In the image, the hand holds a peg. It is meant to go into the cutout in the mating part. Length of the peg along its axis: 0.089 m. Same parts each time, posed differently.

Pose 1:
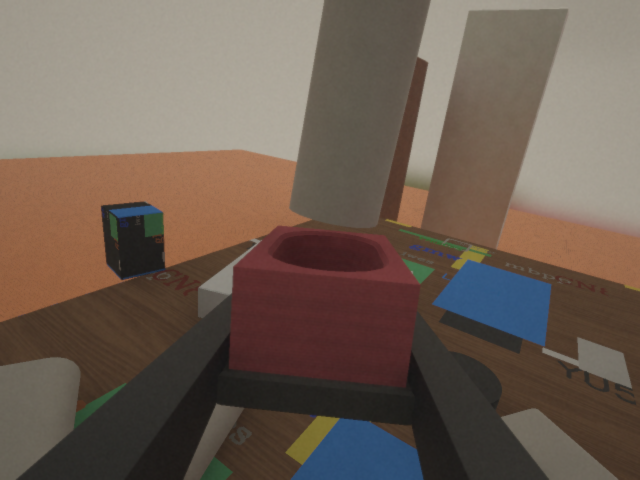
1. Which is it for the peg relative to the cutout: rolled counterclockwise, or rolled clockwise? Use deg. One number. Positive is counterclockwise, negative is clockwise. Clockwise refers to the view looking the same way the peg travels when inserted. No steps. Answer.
-5
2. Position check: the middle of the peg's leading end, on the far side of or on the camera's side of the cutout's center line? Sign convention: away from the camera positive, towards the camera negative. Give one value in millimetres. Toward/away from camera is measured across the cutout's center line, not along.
7
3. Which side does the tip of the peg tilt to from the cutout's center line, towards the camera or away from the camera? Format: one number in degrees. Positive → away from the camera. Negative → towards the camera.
4
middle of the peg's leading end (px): (336, 209)
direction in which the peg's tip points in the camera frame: [-0.19, 0.95, 0.26]

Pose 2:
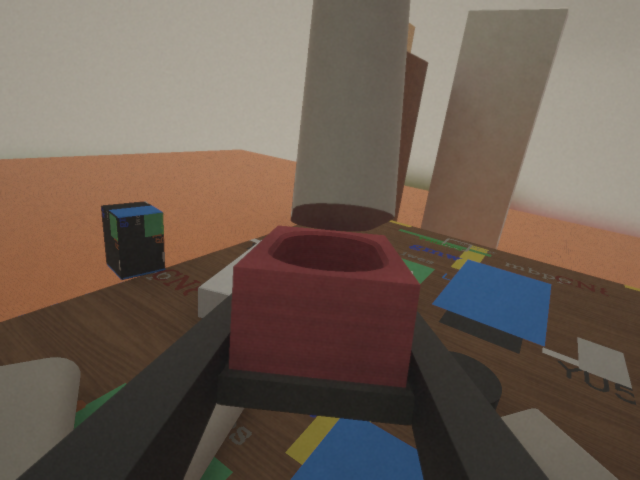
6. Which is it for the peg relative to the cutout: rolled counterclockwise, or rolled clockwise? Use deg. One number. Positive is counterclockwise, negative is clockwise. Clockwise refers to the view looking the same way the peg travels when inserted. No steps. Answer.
8
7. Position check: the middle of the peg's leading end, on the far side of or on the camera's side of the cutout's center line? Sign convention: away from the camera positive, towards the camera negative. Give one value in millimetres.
-2
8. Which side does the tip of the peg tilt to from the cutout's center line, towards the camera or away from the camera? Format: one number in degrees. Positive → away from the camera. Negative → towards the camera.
-17
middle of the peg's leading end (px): (337, 220)
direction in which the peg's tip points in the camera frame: [-0.09, 0.99, -0.11]

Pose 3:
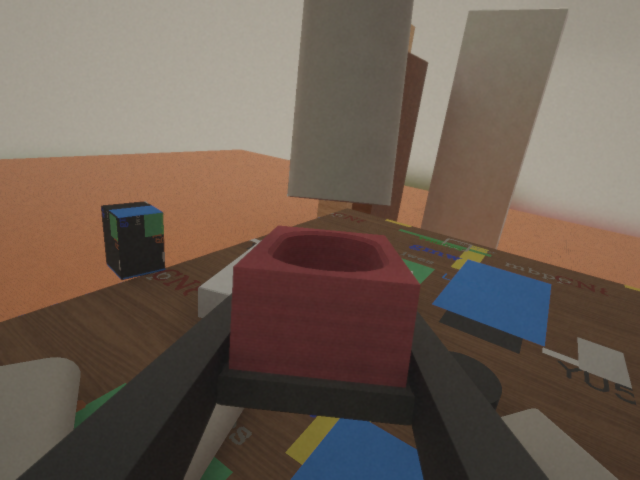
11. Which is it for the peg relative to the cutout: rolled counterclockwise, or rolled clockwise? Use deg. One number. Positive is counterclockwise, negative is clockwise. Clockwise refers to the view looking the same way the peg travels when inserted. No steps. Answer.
10
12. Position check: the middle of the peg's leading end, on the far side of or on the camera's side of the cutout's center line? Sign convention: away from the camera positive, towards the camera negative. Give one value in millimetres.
0
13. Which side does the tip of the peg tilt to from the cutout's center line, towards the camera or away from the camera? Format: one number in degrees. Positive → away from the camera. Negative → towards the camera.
-5
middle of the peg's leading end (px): (333, 200)
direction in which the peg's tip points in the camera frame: [-0.10, 0.99, 0.10]

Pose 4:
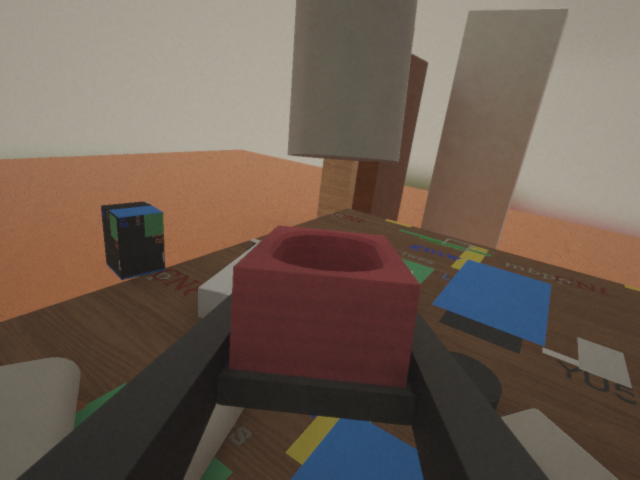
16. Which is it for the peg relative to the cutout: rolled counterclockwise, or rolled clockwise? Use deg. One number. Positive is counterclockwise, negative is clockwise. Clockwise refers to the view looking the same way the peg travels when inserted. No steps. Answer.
15
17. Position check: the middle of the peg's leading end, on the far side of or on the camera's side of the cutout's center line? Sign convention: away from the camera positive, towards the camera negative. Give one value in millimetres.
0
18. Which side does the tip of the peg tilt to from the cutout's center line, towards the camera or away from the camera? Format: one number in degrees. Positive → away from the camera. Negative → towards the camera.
0
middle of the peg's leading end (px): (337, 158)
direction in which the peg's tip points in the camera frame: [-0.08, 0.98, 0.20]

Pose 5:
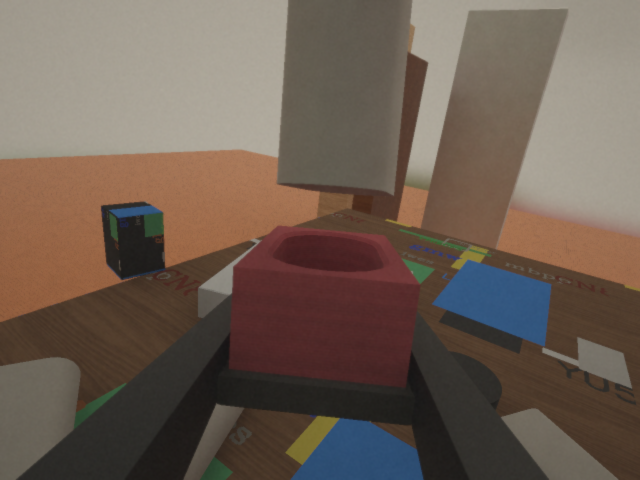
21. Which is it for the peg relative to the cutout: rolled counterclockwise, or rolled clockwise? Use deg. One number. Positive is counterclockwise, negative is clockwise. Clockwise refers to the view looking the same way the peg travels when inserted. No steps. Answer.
-14
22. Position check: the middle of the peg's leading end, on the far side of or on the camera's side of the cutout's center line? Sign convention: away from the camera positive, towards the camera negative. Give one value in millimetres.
-7
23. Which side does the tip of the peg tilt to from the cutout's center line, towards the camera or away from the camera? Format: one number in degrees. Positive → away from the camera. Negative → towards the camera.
-6
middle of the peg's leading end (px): (340, 190)
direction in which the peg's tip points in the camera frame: [-0.08, 0.99, 0.10]

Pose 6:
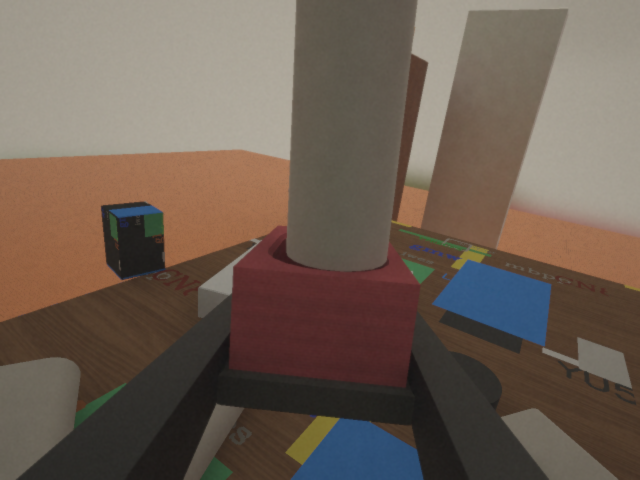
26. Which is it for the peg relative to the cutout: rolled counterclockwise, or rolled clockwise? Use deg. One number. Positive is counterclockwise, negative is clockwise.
4
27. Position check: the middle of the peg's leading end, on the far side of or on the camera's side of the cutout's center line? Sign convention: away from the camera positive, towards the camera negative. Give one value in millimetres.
-3
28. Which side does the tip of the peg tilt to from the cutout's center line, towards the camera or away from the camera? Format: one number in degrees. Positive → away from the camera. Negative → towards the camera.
5
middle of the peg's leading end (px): (334, 242)
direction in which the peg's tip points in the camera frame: [-0.06, 0.96, 0.27]

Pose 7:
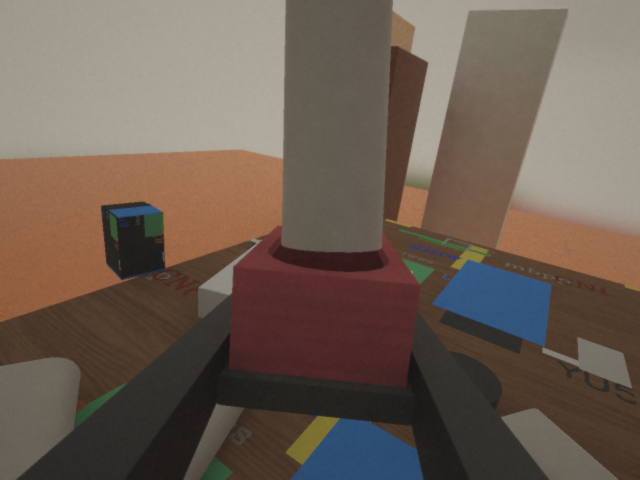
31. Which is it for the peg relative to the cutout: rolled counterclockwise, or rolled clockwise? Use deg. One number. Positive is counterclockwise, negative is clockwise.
2
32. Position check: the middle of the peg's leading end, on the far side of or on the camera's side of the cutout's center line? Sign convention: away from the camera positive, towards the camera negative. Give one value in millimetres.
-3
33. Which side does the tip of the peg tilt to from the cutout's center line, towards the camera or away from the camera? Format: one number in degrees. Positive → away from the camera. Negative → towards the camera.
-5
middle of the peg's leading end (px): (330, 241)
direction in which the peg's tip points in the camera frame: [-0.03, 0.99, 0.11]

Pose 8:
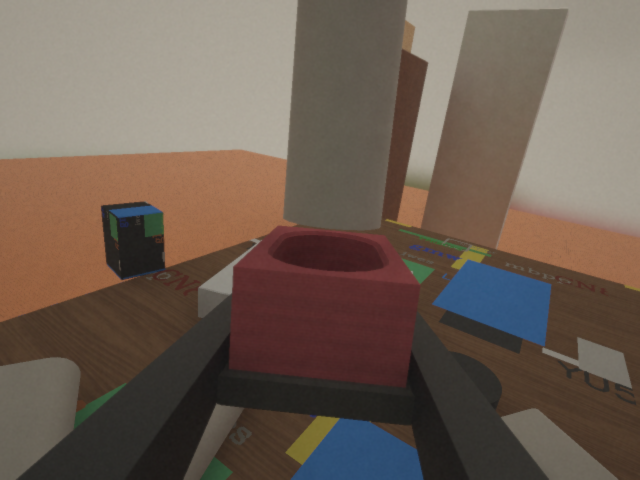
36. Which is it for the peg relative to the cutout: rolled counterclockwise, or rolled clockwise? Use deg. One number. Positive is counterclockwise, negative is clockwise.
0
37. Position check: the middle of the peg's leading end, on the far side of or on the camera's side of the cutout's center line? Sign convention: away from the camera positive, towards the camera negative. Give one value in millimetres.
0
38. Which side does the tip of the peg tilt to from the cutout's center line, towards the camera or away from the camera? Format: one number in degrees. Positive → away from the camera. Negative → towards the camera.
0
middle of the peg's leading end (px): (332, 216)
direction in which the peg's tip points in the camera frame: [-0.09, 0.98, 0.19]
